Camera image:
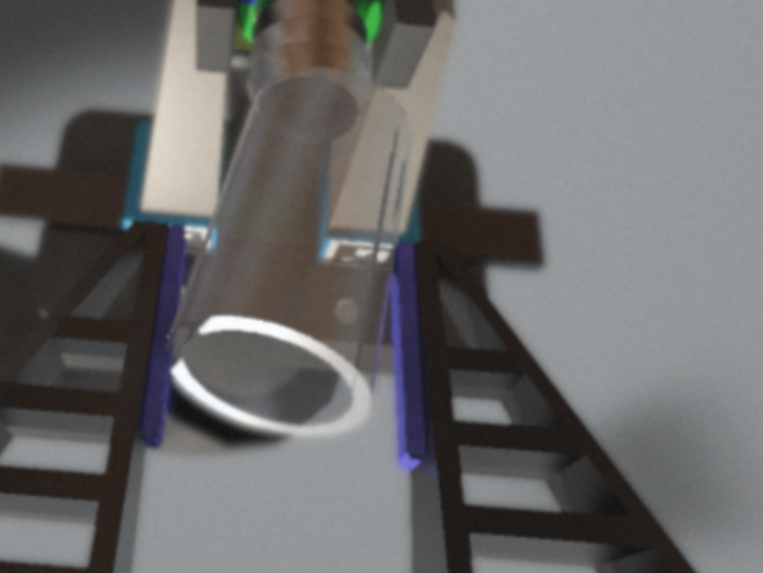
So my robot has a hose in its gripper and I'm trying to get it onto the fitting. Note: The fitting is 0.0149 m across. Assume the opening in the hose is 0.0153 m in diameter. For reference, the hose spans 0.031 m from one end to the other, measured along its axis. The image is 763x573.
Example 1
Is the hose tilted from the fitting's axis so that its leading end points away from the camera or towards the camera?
Away
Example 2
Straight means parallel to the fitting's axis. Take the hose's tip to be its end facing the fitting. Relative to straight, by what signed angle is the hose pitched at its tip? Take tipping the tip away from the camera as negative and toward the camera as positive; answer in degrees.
-2°
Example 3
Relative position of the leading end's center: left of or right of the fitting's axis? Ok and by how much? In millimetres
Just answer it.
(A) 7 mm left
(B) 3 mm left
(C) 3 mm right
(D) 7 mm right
C
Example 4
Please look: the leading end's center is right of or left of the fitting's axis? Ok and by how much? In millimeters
Right, 3 mm
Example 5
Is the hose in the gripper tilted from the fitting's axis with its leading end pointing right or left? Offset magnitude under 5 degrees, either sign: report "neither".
Right
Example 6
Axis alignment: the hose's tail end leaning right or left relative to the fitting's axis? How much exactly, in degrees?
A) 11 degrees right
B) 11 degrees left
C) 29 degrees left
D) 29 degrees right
B
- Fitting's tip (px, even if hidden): (308, 111)
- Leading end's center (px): (330, 126)
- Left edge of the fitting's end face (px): (258, 111)
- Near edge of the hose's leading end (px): (332, 66)
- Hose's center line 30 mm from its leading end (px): (267, 371)
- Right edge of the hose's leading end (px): (412, 138)
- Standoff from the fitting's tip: 2 mm
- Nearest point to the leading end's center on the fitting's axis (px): (308, 124)
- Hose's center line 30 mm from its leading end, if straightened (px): (334, 386)
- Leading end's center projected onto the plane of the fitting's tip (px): (330, 113)
